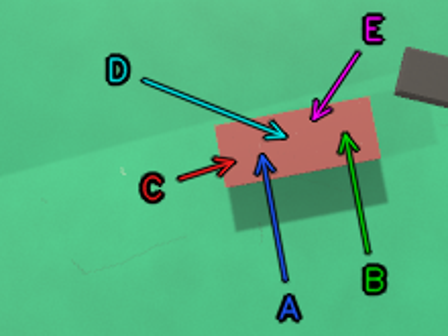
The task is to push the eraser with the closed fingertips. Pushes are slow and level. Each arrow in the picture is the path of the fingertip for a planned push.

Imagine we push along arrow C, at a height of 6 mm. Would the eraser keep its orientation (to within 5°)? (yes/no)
yes
